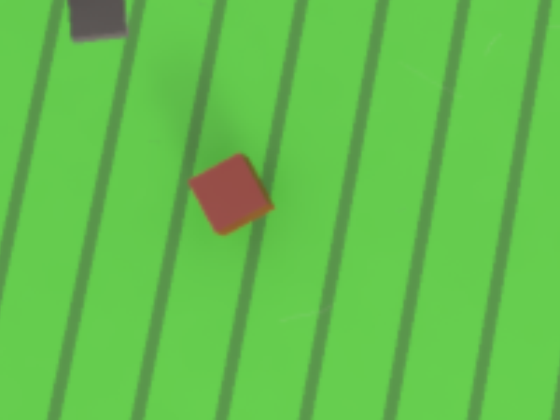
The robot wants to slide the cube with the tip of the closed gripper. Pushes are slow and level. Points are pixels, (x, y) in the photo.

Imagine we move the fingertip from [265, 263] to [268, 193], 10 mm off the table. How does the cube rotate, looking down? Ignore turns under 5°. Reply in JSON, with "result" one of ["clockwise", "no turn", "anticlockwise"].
{"result": "anticlockwise"}
